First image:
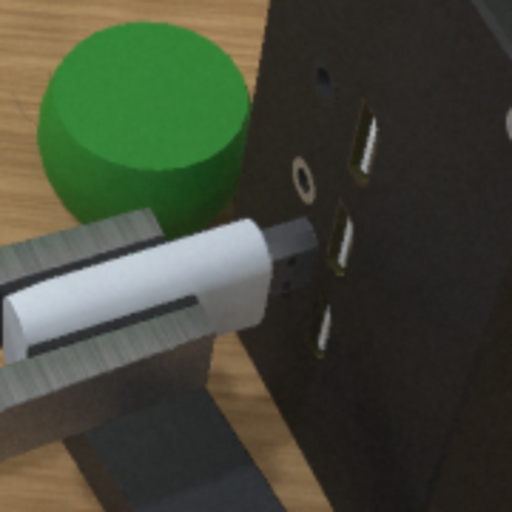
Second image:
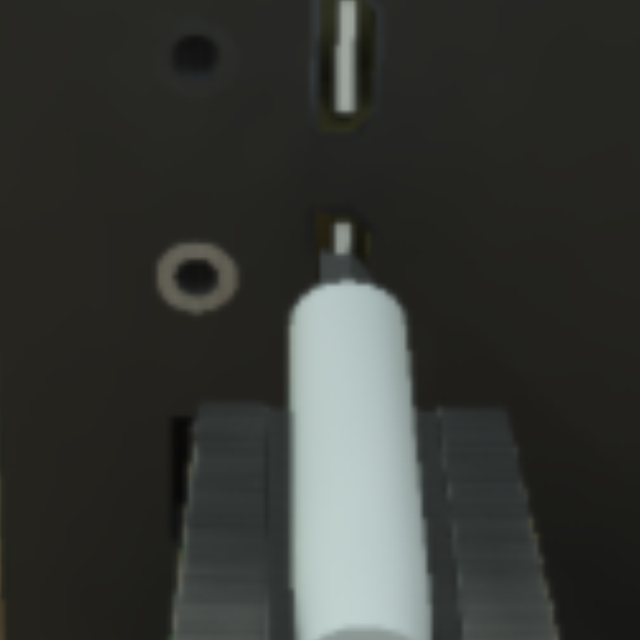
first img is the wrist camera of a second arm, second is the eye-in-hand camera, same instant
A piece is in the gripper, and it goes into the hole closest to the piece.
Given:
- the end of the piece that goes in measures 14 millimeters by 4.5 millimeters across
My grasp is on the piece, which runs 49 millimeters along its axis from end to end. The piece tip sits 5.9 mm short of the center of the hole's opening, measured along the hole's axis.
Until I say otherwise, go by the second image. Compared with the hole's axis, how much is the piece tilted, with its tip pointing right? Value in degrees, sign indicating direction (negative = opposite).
0.1
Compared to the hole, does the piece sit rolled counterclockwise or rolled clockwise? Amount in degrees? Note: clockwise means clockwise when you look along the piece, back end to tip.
0.0°
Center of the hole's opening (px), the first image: [341, 244]
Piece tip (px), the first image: [307, 255]
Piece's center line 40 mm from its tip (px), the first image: [69, 329]
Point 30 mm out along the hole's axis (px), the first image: [165, 299]
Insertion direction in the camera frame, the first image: [0.92, -0.31, 0.25]
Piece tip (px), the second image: [343, 317]
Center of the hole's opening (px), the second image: [341, 279]
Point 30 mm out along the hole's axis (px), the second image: [352, 496]
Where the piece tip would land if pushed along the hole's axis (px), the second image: [341, 279]
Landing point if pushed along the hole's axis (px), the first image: [341, 244]
